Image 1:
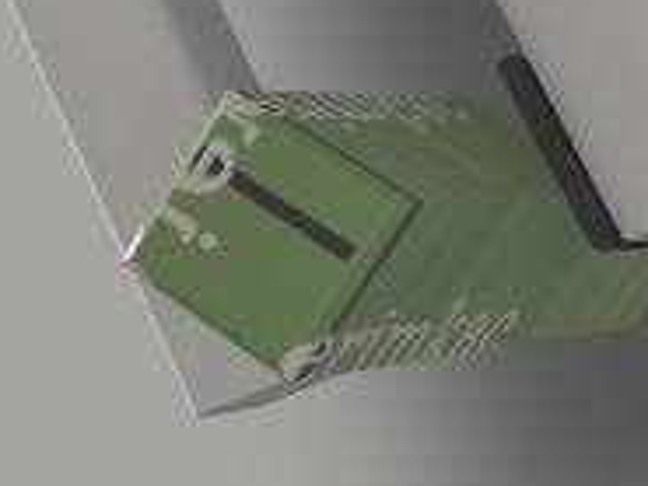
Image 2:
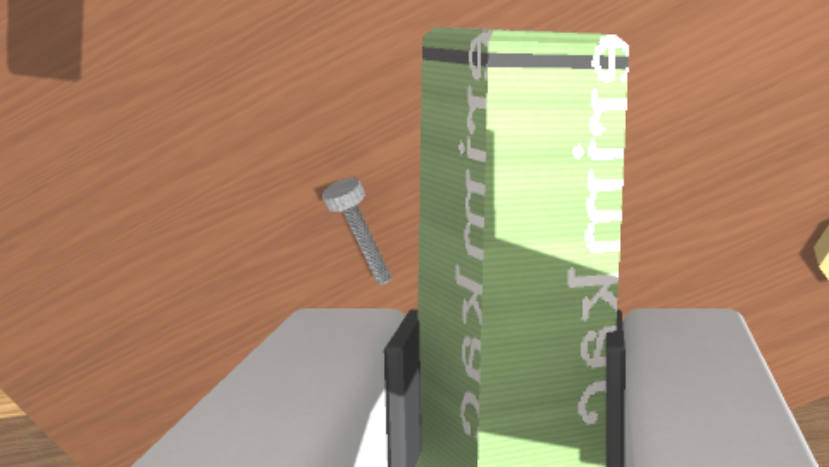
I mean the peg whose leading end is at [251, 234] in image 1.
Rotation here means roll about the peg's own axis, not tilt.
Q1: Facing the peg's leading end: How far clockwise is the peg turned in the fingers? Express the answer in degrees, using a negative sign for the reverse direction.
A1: -31
